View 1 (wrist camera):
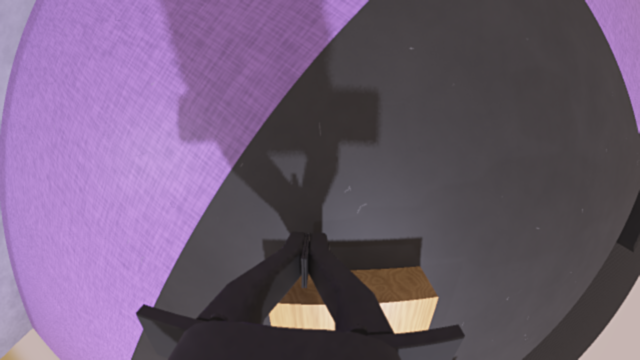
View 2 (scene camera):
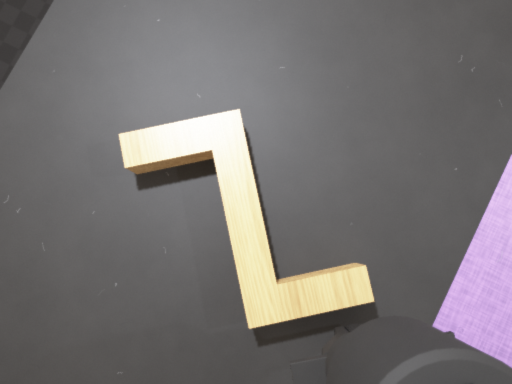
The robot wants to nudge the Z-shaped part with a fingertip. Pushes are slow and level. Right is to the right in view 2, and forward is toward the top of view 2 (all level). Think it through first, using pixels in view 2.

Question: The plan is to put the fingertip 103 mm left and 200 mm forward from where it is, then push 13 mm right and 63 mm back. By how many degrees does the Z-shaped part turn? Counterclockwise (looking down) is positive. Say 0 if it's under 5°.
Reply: Center of mass: [244, 217]
Path: [215, 81] to [231, 158]
Looking along the push, its line passes 1 mm right of the center of mass.
That leaves almost no lever to turn it.
Answer: 0
